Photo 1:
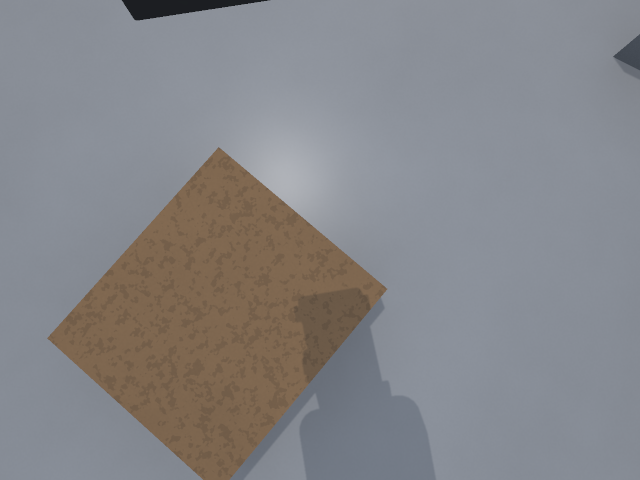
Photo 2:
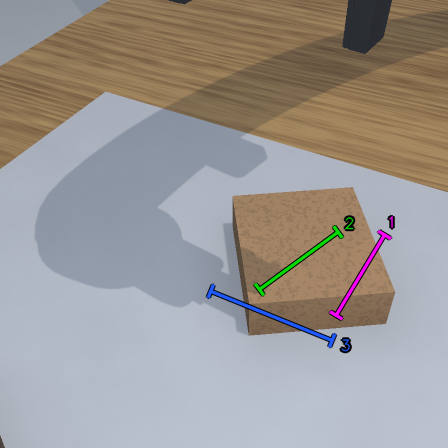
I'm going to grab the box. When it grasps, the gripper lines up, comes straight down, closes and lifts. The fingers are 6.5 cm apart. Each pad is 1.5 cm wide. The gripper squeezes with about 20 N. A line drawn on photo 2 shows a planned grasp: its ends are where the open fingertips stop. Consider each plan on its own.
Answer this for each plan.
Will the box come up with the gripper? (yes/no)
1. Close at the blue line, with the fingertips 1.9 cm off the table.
no
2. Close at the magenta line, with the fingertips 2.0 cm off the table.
no
